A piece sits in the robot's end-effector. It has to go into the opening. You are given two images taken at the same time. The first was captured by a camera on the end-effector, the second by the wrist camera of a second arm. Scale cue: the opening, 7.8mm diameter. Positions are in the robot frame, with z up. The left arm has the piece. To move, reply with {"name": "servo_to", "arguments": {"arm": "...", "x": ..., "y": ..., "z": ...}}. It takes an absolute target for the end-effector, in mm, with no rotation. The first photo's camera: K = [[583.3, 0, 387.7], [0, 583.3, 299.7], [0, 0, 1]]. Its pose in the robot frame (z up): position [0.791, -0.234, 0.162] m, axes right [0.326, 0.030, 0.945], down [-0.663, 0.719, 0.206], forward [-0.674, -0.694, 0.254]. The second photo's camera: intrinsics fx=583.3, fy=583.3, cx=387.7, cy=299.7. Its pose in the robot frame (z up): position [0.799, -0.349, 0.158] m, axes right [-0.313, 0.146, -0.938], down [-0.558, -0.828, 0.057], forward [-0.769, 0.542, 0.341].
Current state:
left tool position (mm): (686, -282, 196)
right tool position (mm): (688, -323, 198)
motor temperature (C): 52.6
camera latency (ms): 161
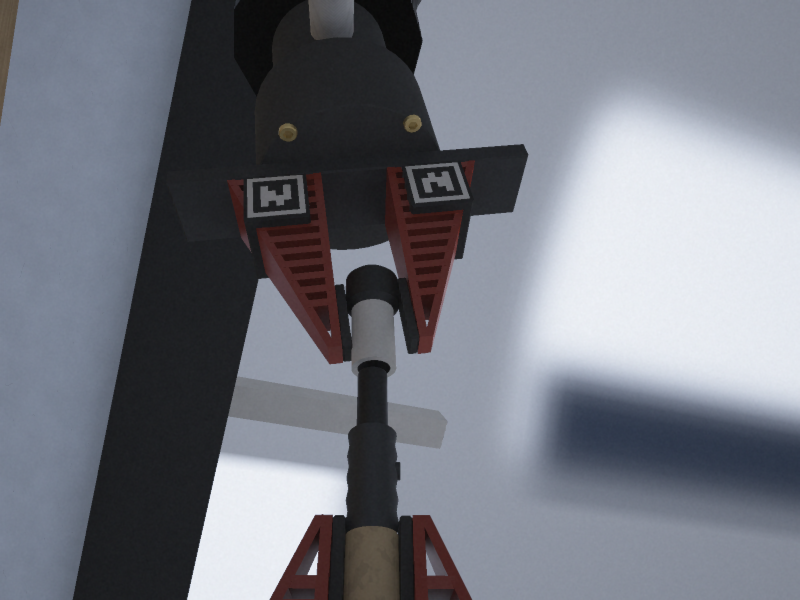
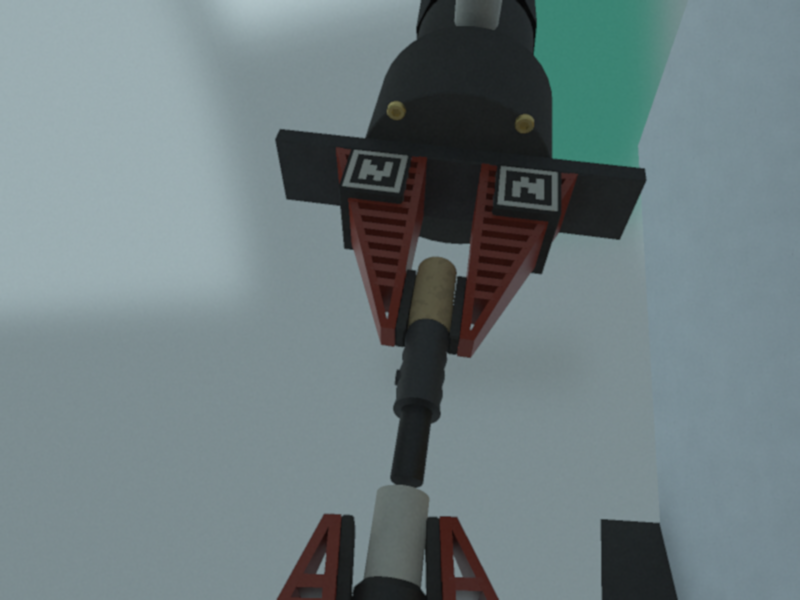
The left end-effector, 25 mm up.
{"name": "servo_to", "arguments": {"arm": "left", "x": 686, "y": -282, "z": 221}}
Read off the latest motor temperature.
52.6 C
